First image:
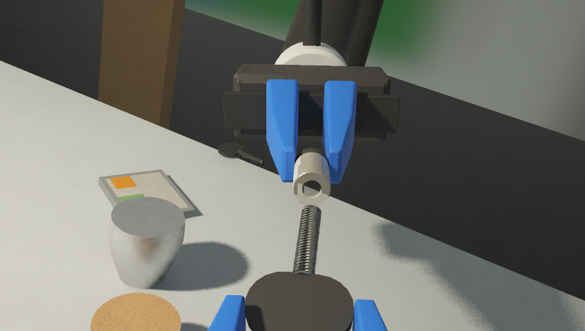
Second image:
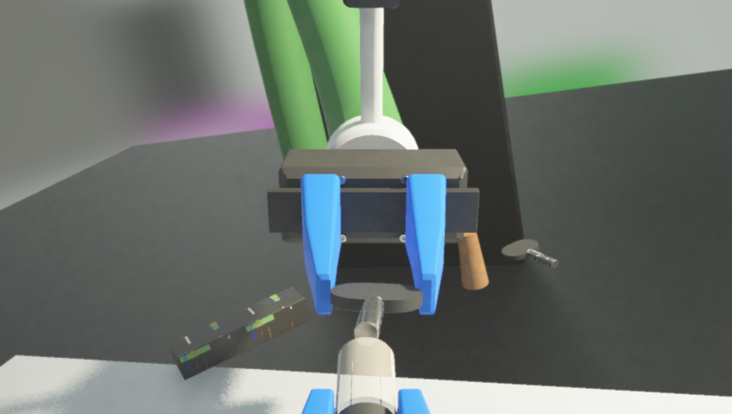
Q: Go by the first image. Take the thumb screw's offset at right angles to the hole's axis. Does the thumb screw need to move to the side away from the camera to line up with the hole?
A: No

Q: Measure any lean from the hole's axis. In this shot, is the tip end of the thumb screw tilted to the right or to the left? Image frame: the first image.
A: It's tilted to the right.

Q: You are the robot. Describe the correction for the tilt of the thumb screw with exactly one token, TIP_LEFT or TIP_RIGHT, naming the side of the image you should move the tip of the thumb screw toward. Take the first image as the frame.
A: TIP_LEFT

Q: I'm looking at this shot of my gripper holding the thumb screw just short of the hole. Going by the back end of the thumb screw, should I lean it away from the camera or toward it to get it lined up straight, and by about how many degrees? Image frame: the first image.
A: Toward the camera, 19.3°
